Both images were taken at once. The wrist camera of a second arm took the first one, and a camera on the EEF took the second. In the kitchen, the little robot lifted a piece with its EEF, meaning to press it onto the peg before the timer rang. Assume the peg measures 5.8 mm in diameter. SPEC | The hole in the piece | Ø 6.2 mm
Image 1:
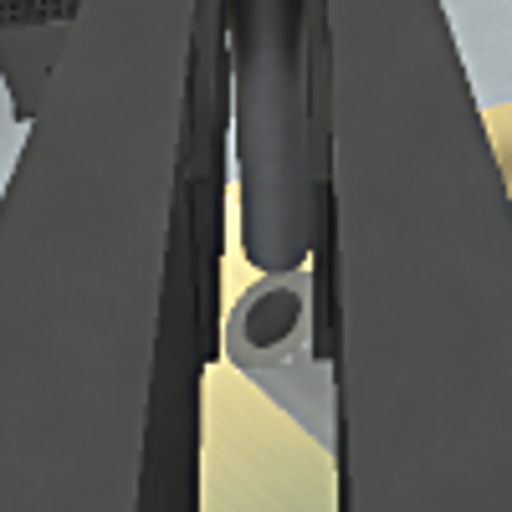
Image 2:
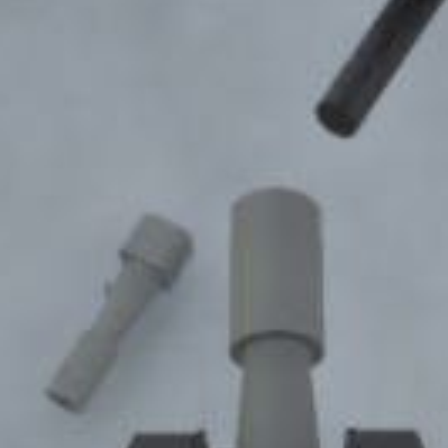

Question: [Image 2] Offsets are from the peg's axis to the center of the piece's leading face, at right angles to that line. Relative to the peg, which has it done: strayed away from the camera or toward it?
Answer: away
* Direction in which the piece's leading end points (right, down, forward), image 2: [-0.01, -0.94, 0.34]
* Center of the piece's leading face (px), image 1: x=272, y=317
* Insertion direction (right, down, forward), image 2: [0.49, -0.82, 0.30]
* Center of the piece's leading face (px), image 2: x=276, y=213
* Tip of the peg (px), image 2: x=335, y=120
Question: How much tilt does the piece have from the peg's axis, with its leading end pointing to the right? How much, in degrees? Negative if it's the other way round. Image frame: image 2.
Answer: -28.5
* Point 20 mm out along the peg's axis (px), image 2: x=251, y=244
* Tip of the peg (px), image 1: x=276, y=247
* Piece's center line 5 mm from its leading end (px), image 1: x=300, y=345
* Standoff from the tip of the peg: 13 mm
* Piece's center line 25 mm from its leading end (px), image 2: x=277, y=403
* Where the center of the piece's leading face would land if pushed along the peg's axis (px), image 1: x=268, y=221
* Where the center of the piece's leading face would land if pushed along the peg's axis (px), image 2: x=330, y=132
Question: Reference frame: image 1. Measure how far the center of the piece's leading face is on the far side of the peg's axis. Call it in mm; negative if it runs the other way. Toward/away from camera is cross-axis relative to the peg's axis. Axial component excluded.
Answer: 3
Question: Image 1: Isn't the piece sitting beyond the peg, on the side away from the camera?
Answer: Yes
